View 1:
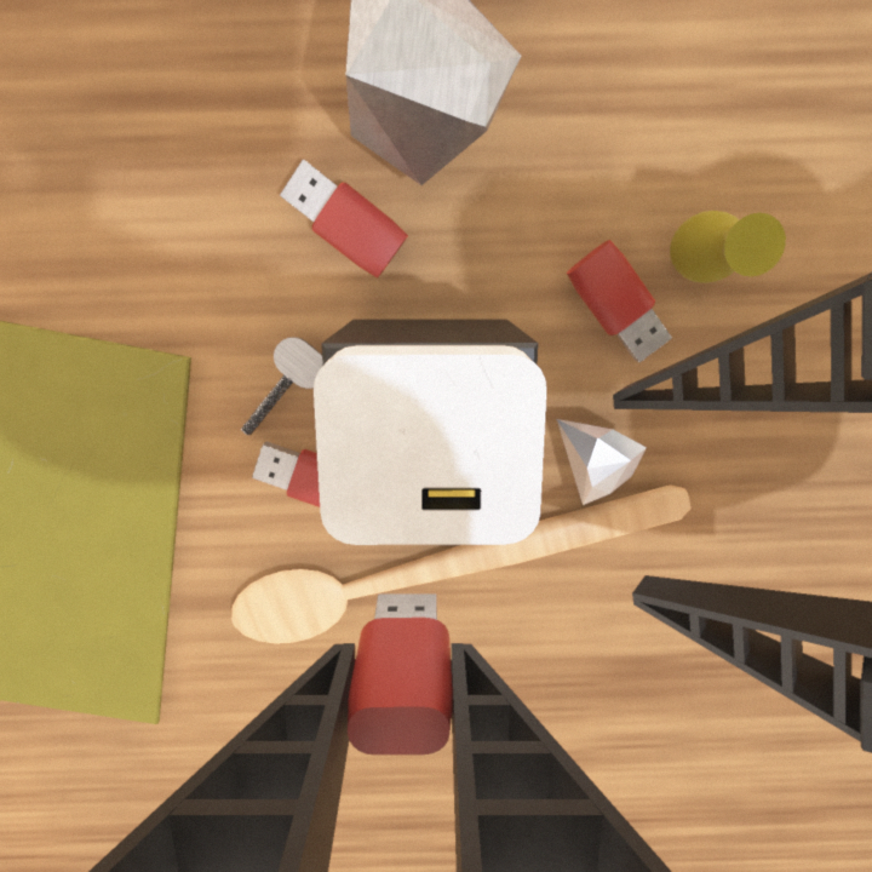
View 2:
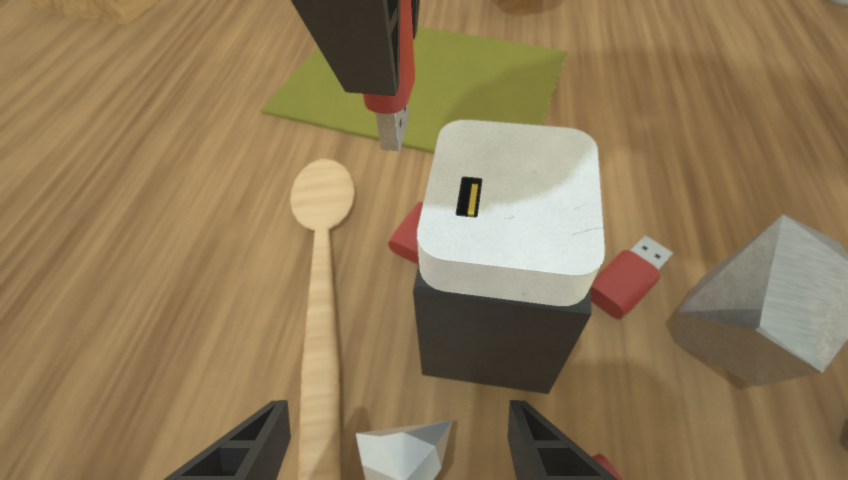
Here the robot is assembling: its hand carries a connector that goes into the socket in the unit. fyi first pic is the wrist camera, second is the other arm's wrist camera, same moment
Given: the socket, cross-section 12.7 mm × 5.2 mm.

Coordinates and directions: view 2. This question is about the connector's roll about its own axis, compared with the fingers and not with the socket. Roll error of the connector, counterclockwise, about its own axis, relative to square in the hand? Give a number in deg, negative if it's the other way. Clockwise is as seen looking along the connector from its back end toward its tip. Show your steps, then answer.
Across its tip, its midline runs from (386, 133) to (404, 134)
Square in the fingers, that would run from (386, 133) to (404, 134)
So it's rolled about 0°
=> 0
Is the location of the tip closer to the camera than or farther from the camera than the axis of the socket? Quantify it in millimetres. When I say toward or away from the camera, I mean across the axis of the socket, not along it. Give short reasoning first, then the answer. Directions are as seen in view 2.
View 2: tip at (395, 134), socket at (469, 196)
View 1: tip at (407, 603), socket at (451, 499)
Let g be the gap along the axis, d the offset away from view 2's camera, and s the offset to the right in view 2
s ≈ -17.2 mm
In view 2 it looks 13.8 mm out along the axis: 0.67 g + 0.74 d + 0.09 s = 13.8
In view 1 it looks -10.9 mm across the axis (right is positive): -1.0 d - 0.09 s = -10.9
Solving: g = 9.2 mm, d = 12.4 mm
=> 12.4 mm farther
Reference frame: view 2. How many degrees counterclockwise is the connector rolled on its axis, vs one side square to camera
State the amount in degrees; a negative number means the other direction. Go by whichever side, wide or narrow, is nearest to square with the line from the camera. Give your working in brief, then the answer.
Across its tip, its midline runs from (386, 133) to (404, 134)
Square to the camera, that would run from (385, 135) to (404, 133)
So it's rolled about 16° clockwise
=> -16
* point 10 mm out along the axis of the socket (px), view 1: (453, 518)
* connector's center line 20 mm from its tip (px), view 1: (403, 665)
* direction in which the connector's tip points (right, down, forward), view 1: [-0.01, -0.28, 0.96]
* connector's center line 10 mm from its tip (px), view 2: (391, 99)
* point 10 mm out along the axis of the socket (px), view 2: (471, 165)
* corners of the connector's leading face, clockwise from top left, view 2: (391, 117), (409, 118), (399, 152), (380, 150)
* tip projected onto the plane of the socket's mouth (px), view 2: (398, 161)
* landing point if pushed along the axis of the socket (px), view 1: (408, 580)
